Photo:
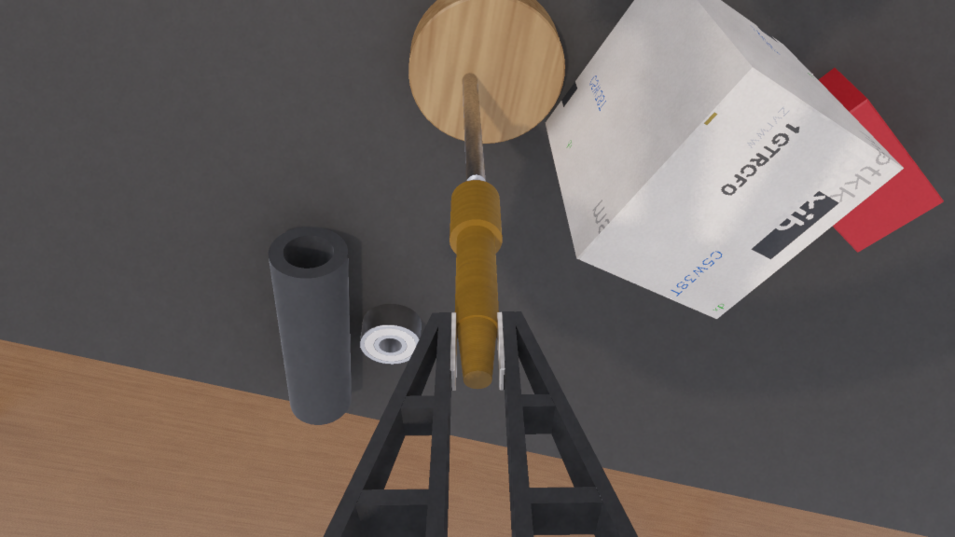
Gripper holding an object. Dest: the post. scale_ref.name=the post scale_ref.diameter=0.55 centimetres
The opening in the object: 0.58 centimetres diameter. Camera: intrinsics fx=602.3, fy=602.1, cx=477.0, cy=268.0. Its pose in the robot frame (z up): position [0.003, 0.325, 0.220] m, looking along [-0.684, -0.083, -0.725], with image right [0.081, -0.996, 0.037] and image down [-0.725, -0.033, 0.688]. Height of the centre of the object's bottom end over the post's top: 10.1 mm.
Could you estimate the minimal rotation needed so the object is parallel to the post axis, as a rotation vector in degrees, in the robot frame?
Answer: [2, -2, 0]
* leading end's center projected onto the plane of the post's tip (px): (474, 178)

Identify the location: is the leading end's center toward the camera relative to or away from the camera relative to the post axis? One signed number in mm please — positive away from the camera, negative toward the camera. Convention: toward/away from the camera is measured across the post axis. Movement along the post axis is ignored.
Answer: -2.2

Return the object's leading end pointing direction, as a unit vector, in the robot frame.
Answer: [-0.04, -0.03, -1.00]
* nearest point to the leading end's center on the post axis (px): (477, 206)
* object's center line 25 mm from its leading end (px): (476, 259)

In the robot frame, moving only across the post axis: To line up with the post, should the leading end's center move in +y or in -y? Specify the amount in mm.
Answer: -y, 0.7 mm
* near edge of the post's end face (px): (475, 178)

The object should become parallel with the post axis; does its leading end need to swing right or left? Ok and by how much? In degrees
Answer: left, 1 degree

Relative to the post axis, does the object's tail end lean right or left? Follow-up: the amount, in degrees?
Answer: left, 1 degree
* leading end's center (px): (475, 199)

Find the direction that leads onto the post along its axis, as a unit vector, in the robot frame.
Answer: [0.00, 0.00, -1.00]

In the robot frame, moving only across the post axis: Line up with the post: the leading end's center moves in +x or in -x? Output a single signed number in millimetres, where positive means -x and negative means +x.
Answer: +2.2
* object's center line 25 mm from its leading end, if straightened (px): (479, 262)
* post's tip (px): (476, 184)
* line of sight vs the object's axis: 35 degrees

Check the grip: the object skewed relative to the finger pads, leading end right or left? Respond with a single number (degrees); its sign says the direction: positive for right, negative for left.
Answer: 0

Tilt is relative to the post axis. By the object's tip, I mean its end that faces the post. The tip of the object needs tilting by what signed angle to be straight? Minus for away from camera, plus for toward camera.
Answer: +3°
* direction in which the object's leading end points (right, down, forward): [-0.01, -0.66, 0.75]
